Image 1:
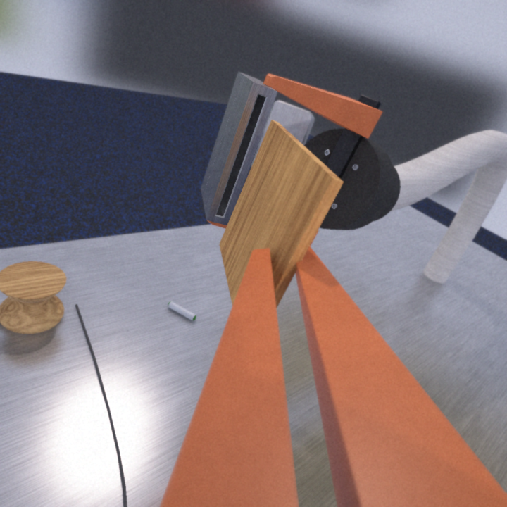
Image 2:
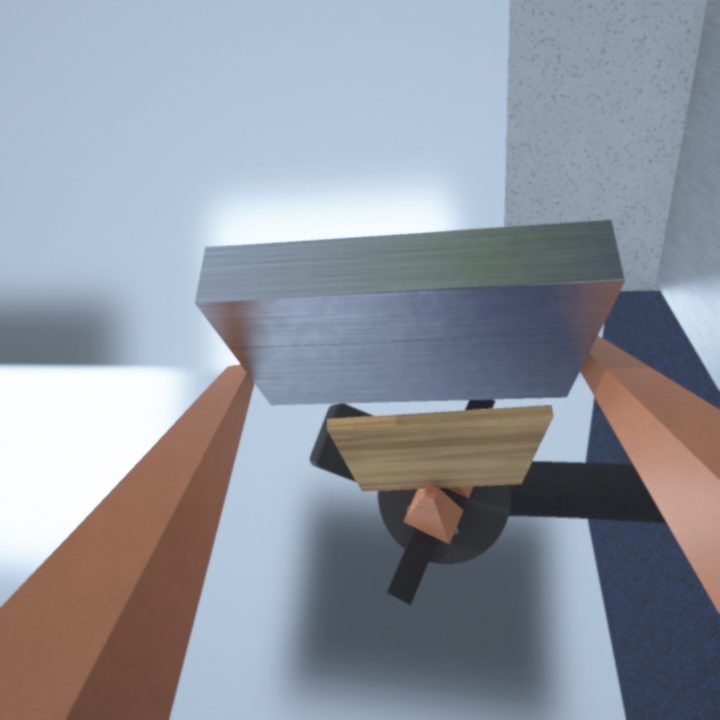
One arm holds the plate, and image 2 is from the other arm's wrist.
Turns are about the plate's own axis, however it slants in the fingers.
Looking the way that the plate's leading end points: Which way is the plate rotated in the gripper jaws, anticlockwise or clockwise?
Clockwise
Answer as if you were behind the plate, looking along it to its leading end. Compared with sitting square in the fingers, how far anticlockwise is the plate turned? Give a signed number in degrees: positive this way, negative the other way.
-27.9
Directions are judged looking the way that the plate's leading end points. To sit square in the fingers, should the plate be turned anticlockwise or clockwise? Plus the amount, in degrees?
27.9° anticlockwise
